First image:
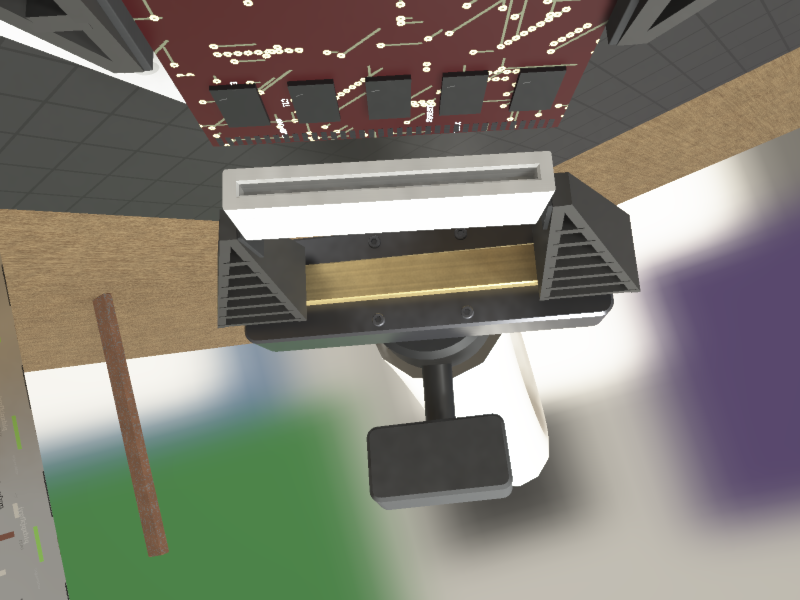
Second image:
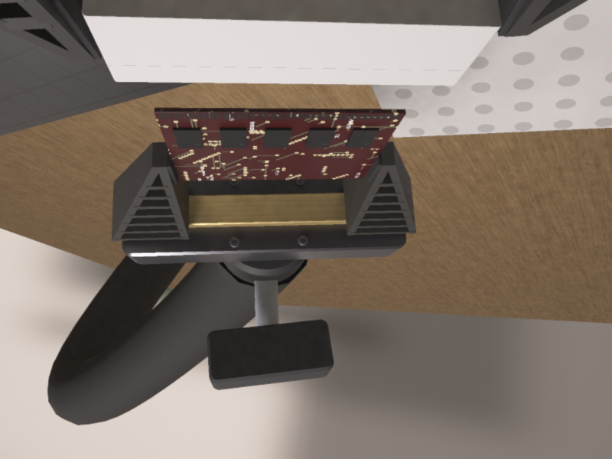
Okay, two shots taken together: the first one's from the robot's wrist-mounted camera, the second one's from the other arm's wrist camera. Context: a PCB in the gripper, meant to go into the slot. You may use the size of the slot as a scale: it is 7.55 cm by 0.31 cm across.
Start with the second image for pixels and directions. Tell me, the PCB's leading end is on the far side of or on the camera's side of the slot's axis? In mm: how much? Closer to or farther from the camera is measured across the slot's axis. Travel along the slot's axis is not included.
0 mm
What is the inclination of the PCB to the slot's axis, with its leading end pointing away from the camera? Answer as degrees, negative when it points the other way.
0
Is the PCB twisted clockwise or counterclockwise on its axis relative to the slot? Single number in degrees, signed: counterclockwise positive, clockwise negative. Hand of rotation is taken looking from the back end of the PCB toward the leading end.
0
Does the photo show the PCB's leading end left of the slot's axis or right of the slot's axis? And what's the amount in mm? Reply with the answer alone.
0 mm
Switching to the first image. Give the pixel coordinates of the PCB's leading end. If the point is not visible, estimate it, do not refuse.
(385,133)
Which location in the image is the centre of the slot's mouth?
(388,180)
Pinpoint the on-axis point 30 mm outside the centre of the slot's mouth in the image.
(385,123)
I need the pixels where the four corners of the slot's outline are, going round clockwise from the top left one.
(239,183), (536,166), (537,177), (239,194)
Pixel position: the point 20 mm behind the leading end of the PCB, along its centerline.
(382,83)
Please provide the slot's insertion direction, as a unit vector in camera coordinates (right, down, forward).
[0.01, 0.22, 0.98]
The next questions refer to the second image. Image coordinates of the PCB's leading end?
(283,110)
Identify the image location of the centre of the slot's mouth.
(291,63)
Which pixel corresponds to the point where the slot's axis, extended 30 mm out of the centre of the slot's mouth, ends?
(282,117)
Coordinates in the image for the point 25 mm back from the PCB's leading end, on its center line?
(278,144)
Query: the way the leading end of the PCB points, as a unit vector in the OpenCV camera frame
[0.11, -0.23, -0.97]
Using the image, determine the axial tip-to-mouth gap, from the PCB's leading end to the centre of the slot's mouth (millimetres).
25
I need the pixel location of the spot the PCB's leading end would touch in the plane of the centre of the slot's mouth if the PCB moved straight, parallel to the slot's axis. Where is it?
(291,63)
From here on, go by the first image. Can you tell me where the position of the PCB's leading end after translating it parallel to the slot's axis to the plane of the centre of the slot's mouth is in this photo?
(388,180)
